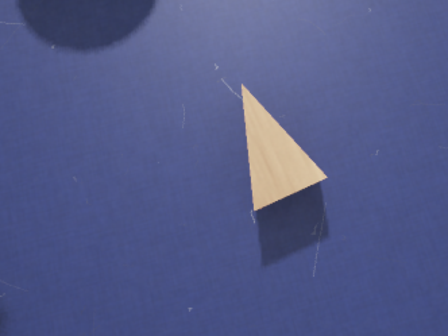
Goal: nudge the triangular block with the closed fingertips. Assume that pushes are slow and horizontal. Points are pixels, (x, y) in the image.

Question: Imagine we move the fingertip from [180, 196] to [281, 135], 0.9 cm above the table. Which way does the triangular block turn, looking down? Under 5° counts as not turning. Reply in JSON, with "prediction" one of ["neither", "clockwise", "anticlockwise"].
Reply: {"prediction": "clockwise"}
